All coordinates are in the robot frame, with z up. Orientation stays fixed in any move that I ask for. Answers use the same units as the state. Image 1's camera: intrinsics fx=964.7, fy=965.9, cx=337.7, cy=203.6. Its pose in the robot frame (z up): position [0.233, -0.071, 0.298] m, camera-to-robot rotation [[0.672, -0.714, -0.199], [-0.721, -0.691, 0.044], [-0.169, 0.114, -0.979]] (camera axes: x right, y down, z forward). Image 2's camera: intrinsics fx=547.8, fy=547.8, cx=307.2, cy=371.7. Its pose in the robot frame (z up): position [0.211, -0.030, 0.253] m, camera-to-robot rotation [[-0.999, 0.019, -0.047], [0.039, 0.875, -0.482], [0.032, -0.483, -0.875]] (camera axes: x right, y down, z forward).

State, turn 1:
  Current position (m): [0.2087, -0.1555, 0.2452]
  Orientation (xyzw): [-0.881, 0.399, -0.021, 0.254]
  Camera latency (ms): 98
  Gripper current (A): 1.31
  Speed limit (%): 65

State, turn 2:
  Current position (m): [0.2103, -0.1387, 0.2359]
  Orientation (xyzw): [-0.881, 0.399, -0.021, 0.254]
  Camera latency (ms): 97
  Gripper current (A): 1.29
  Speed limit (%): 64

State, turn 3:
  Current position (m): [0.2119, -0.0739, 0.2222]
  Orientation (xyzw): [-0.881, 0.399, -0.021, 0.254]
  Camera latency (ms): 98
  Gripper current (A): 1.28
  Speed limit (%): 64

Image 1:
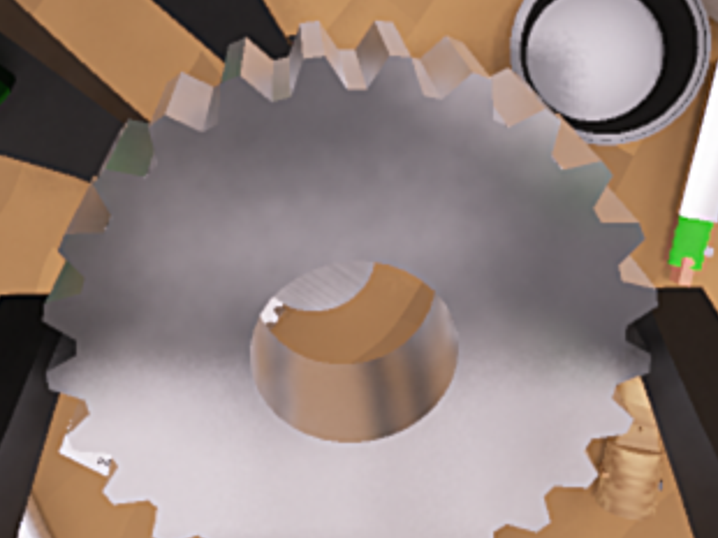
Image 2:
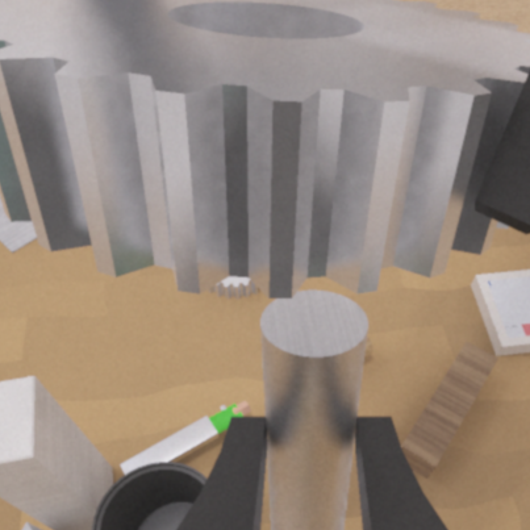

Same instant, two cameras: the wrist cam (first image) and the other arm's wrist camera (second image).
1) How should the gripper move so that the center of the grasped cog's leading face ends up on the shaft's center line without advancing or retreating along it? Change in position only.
[-0.0053, -0.0020, -0.0006]
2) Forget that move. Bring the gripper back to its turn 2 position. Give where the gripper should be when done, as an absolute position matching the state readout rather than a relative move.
[0.2103, -0.1387, 0.2359]
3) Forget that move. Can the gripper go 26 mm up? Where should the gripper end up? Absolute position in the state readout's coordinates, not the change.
[0.2119, -0.0739, 0.2482]
